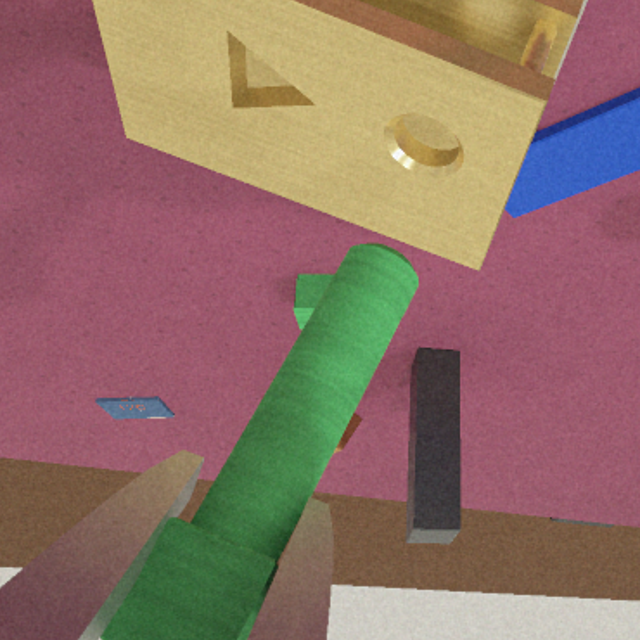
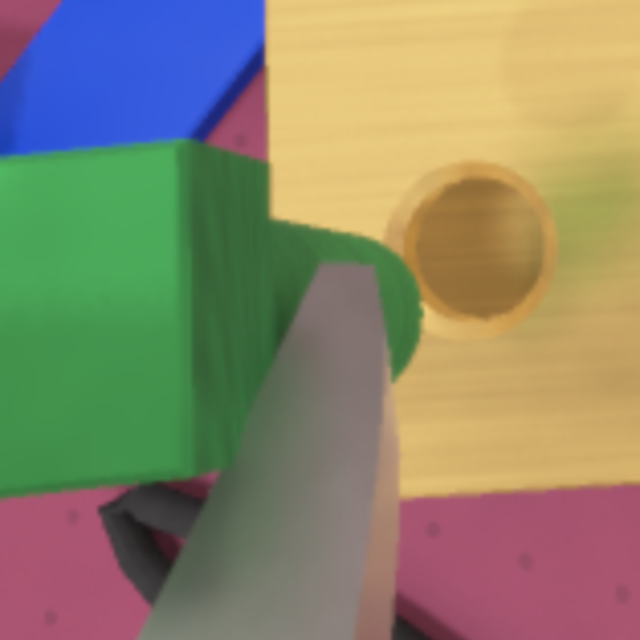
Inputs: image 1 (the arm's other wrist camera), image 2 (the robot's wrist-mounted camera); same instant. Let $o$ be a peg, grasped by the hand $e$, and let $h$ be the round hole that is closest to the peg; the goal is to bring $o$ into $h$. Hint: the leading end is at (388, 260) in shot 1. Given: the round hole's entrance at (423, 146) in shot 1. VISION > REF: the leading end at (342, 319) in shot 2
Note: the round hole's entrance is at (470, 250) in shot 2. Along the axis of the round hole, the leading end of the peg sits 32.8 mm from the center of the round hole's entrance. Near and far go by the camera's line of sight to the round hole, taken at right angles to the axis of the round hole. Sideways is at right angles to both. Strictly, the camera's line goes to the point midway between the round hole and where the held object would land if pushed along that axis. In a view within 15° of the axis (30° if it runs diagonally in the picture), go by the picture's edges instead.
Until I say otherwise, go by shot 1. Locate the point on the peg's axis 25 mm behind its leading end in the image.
(325, 374)

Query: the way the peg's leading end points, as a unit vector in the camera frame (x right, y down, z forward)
[0.34, -0.80, 0.49]

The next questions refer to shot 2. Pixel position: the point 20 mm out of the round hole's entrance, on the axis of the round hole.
(420, 264)

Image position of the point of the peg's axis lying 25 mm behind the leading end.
(267, 320)

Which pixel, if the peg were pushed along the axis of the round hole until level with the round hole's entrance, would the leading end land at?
(436, 287)

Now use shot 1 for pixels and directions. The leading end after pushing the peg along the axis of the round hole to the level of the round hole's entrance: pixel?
(442, 141)

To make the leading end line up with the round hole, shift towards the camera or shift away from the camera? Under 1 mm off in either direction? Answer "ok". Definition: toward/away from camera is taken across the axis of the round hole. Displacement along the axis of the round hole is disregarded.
Away

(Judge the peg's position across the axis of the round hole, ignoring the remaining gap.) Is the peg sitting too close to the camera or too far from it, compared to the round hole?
Too close

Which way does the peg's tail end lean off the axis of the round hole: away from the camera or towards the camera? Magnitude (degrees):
6 degrees away

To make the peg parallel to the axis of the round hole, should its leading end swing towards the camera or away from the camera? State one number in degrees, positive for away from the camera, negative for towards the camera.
6

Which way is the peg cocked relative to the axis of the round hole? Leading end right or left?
Right
